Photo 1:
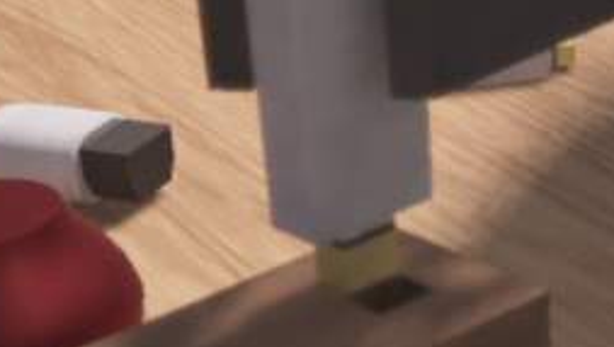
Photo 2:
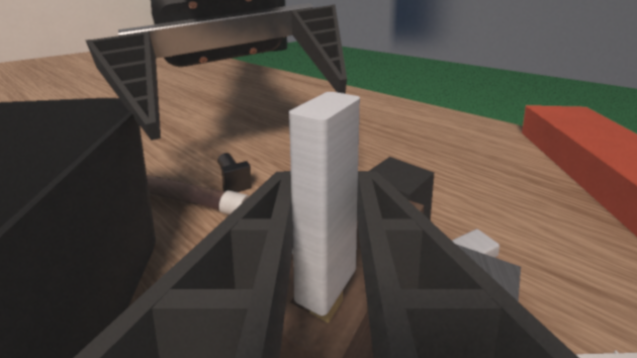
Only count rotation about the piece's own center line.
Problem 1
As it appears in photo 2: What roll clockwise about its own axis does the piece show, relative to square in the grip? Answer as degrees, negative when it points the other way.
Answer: 30
